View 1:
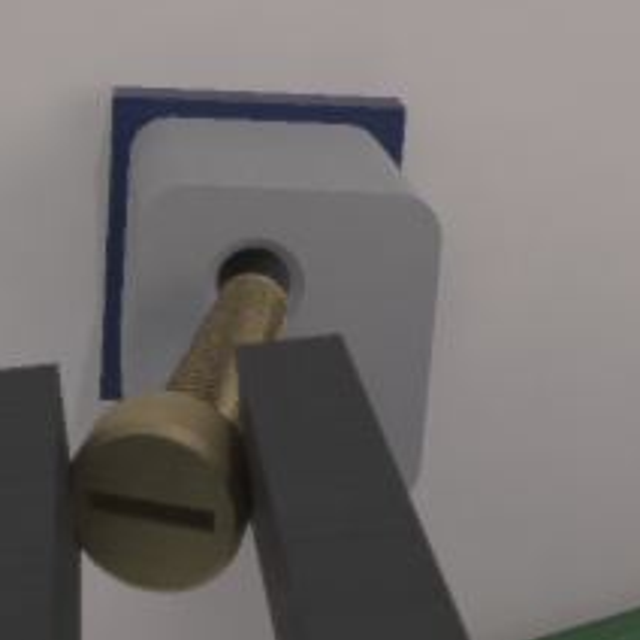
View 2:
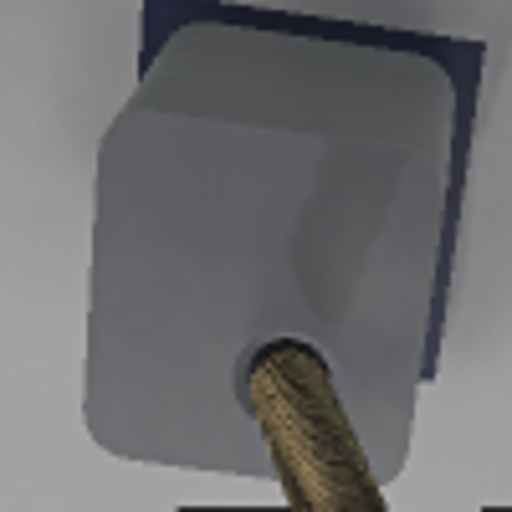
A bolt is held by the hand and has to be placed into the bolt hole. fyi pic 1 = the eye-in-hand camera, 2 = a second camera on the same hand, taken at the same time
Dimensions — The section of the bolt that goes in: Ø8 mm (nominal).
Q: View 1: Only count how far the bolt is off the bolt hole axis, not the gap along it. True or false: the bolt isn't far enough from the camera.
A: False
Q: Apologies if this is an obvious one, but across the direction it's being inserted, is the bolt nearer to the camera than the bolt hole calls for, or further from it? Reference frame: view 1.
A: further
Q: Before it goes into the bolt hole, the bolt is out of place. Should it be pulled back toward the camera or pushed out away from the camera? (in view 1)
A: Pulled back
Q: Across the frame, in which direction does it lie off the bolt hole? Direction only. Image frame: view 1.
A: left
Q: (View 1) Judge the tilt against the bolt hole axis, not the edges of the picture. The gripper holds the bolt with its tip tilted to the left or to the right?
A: The tip is tilted to the right.
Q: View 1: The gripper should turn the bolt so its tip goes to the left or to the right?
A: So the tip goes to the left.
